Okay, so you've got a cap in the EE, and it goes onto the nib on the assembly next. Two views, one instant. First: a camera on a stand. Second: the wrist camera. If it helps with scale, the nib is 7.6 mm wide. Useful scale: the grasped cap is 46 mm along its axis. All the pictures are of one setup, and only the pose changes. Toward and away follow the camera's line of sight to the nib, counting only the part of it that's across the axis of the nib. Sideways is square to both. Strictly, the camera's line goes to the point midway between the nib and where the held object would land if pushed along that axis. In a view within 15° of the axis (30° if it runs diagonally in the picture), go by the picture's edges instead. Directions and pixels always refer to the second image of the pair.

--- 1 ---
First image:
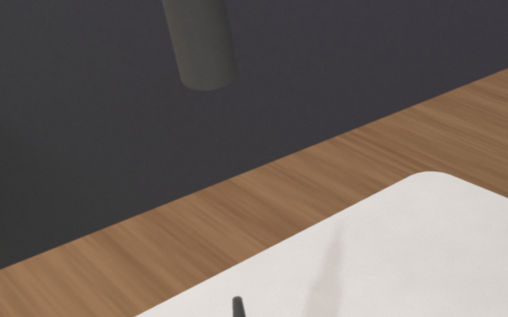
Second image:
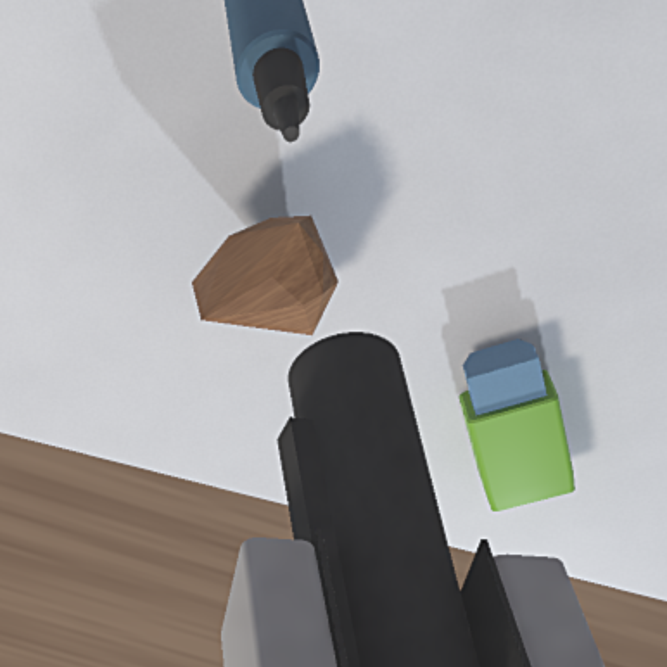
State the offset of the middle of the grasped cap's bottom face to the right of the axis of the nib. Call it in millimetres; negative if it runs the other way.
+0.1
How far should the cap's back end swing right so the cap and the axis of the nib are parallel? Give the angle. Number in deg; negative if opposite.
0.0
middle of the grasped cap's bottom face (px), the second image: [343, 369]
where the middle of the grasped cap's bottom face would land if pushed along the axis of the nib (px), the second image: [294, 143]

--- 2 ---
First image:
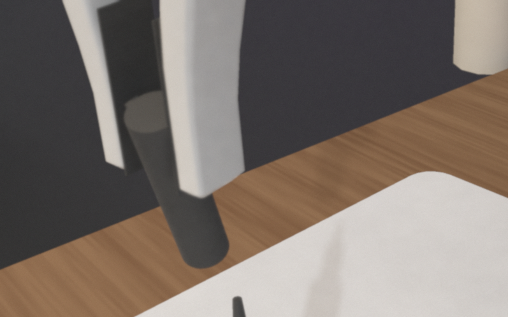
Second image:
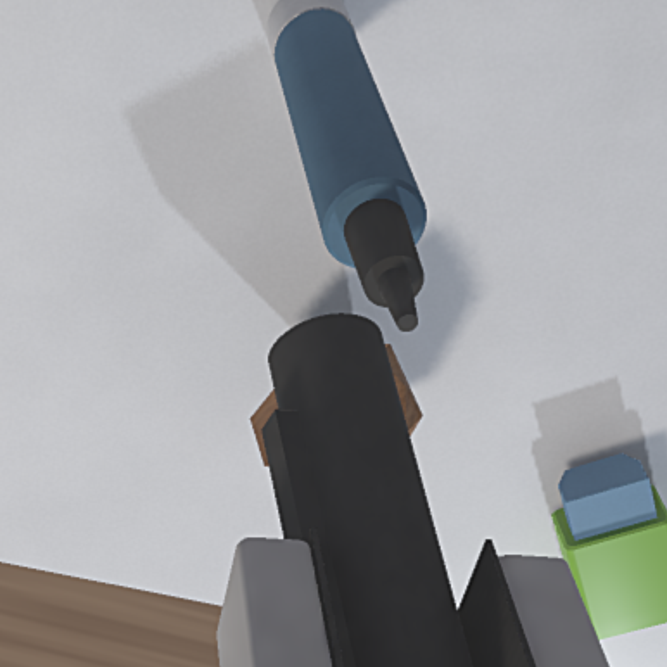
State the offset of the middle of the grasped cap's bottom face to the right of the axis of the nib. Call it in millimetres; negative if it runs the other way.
-8.9
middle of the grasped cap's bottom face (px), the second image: [324, 347]
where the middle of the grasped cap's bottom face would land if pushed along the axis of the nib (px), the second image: [313, 302]
